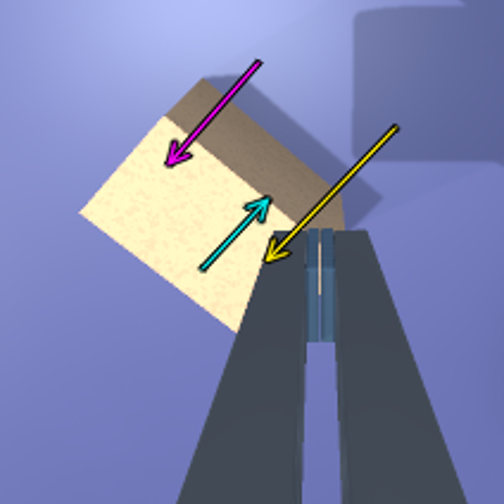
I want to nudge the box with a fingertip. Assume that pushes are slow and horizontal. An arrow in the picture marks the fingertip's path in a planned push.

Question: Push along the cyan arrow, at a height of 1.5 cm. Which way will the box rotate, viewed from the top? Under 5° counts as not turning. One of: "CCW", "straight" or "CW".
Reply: CCW
